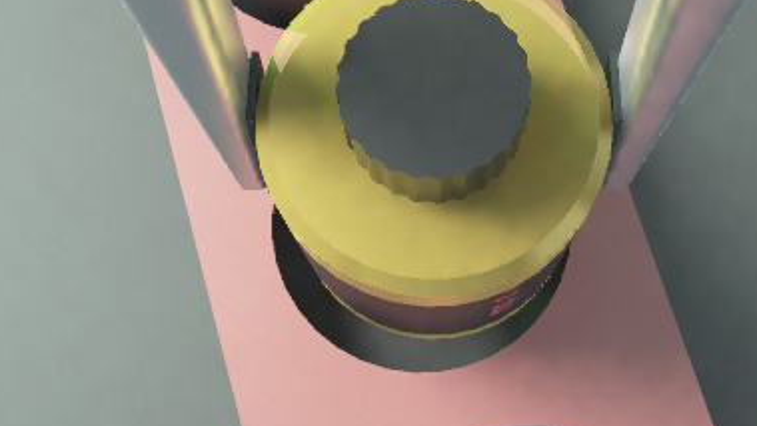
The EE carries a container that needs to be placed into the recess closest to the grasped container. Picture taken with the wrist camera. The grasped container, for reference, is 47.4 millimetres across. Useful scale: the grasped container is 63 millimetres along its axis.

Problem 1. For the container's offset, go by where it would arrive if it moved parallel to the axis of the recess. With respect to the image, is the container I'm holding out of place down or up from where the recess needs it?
up

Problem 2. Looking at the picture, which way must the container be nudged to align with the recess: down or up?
Down

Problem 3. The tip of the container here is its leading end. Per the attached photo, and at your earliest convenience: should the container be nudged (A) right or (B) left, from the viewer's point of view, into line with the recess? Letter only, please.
B

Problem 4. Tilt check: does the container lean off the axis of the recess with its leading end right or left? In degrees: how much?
1° right

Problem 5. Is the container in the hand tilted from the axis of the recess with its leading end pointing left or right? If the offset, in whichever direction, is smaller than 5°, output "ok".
ok

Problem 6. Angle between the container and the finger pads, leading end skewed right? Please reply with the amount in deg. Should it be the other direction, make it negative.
0

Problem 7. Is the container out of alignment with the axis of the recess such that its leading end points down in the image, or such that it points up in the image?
up

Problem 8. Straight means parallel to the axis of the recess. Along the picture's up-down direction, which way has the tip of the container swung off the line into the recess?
Upward

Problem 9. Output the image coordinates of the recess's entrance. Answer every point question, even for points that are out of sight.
(421, 222)

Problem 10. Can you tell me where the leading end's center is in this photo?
(434, 205)

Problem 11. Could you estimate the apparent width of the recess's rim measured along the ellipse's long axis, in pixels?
299

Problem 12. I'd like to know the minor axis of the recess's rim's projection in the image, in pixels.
289

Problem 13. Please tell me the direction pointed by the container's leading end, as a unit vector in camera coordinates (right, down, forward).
[0.00, 0.23, 0.97]

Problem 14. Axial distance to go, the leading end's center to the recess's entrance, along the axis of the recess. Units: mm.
Can't tell exactly from nearly end-on: roughly 0 to 5 mm. A side view would help.

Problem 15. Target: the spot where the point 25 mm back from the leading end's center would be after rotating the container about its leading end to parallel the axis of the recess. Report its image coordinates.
(437, 162)

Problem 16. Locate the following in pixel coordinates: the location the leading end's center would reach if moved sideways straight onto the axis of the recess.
(421, 220)

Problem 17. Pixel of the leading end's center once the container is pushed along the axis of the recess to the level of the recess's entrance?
(434, 206)
